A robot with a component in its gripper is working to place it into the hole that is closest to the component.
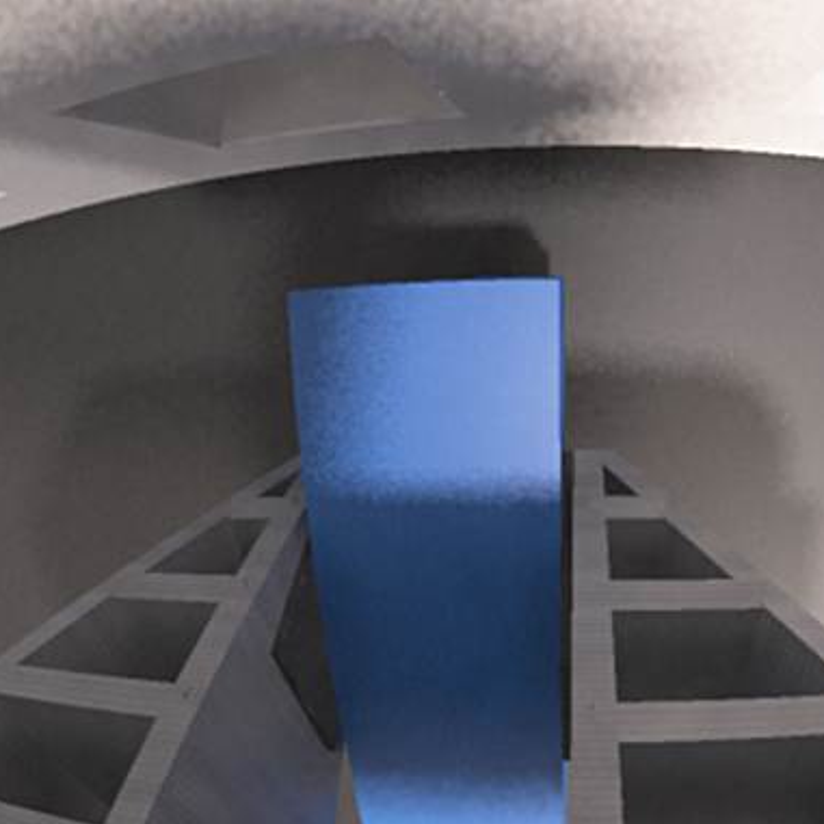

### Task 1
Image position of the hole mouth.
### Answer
[278, 105]

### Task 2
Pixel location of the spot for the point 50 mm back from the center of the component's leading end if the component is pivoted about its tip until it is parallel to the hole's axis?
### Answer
[470, 739]

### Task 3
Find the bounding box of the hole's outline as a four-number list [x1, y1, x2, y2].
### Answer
[58, 39, 461, 147]

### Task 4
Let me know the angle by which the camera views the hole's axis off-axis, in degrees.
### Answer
76°

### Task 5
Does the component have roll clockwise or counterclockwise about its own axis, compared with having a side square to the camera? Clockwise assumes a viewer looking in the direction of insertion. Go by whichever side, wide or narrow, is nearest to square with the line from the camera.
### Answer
Counterclockwise

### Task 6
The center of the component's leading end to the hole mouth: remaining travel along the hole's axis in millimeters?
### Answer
15.4 mm

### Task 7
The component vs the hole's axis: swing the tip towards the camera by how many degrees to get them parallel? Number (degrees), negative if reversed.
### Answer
0

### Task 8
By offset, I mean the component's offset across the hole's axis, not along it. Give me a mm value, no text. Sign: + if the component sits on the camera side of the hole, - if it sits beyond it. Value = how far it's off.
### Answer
-7.9

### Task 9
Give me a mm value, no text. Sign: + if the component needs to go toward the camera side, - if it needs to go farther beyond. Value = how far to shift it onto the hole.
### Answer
7.9

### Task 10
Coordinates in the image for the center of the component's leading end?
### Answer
[443, 280]
